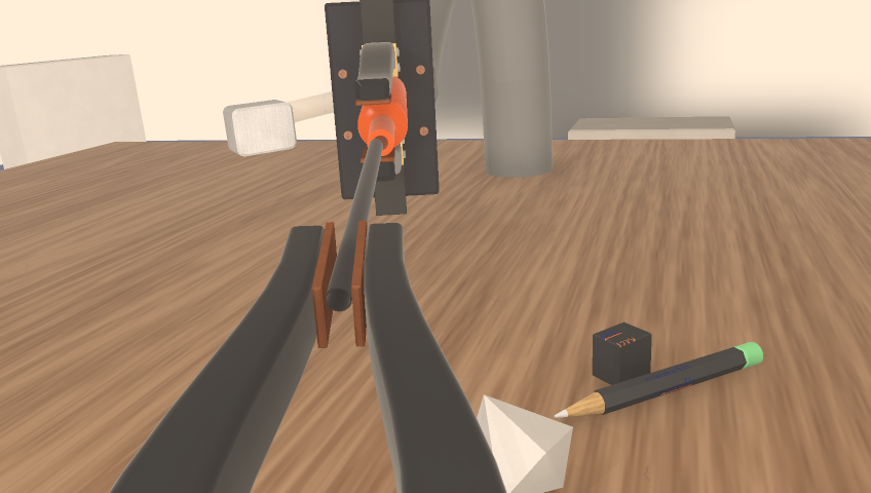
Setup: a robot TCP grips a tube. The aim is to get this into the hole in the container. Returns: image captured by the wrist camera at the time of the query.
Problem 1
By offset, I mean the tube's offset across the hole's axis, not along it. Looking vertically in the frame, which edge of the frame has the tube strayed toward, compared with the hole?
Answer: The top edge
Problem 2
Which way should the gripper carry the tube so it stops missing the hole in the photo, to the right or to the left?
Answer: It should carry it to the right.
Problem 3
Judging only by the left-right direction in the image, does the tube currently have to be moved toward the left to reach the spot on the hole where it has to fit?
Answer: No
